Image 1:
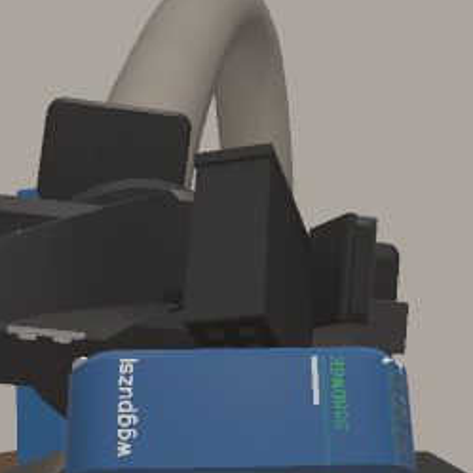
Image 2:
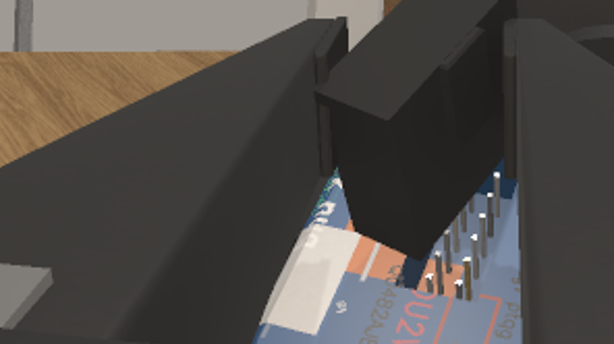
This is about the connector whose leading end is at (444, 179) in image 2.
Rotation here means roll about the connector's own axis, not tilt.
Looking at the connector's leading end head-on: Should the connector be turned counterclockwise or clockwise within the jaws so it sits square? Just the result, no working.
clockwise

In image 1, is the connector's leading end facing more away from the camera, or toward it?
toward

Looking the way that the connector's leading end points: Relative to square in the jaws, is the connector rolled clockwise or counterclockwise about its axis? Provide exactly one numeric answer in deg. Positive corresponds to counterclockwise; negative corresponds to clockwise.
-31

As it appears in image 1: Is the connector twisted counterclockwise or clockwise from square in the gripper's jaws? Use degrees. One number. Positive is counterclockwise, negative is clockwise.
+31
